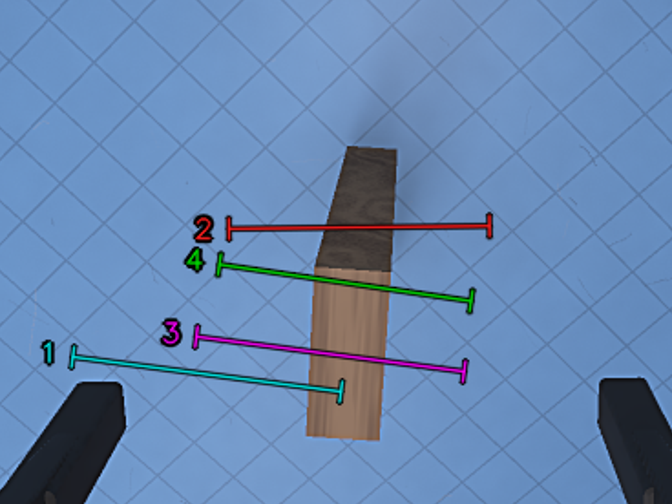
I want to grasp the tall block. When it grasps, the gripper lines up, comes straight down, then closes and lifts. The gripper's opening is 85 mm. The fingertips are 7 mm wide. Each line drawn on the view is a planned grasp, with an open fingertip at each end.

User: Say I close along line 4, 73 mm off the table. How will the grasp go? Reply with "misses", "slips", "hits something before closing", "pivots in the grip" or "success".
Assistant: success
